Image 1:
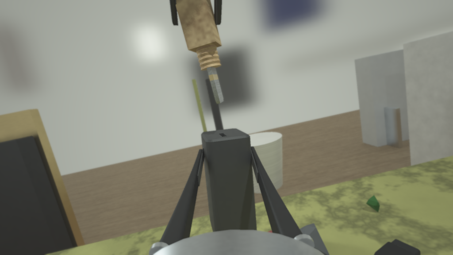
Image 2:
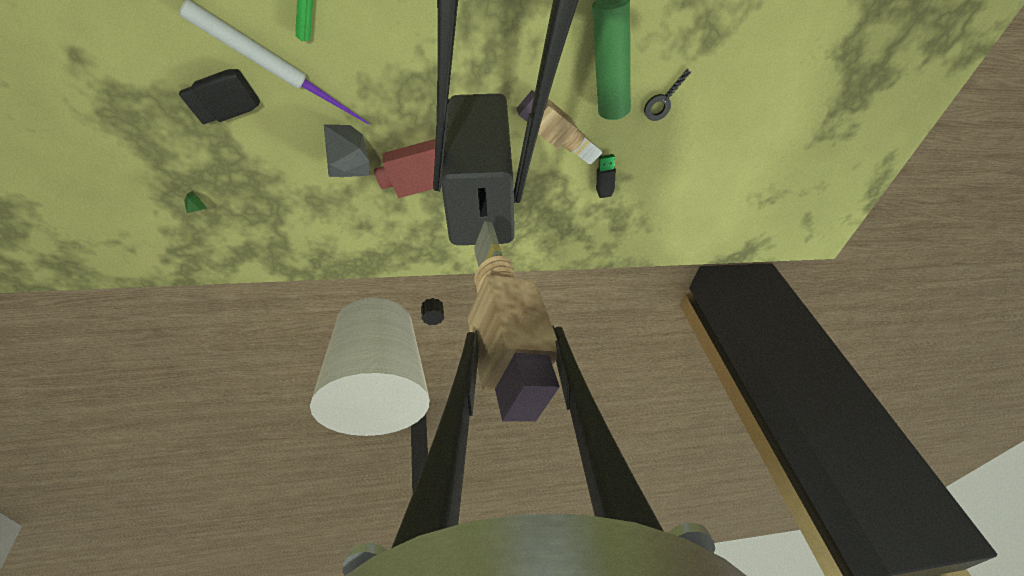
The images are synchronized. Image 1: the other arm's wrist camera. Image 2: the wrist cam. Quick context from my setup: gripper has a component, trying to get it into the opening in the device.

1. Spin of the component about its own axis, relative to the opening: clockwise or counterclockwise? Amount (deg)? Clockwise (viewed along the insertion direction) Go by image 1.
clockwise, 22°
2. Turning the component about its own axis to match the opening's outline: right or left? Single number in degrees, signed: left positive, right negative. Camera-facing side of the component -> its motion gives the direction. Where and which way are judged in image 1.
-22
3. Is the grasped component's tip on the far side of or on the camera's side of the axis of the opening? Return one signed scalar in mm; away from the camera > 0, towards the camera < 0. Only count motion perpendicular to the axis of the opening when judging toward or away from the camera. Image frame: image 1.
-1.6
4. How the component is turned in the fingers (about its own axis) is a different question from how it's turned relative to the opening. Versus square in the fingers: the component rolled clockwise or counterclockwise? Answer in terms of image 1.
clockwise
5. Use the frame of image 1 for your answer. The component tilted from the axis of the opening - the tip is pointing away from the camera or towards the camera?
away
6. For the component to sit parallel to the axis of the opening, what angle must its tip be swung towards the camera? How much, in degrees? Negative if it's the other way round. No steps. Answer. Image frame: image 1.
+2
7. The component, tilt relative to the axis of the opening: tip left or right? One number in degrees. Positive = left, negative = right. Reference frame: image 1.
-10
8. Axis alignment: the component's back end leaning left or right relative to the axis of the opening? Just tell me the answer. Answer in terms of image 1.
left
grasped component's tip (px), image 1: (220, 102)
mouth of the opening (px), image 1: (222, 134)
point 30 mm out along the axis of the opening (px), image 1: (218, 90)
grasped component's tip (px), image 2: (482, 233)
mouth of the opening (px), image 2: (482, 203)
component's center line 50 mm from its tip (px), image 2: (510, 332)
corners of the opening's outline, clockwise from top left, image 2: (477, 188), (485, 188), (487, 216), (479, 217)
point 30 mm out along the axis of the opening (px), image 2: (482, 251)
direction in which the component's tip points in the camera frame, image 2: [-0.22, -0.69, 0.69]
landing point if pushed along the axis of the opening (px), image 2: (482, 199)
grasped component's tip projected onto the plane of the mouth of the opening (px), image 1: (223, 135)
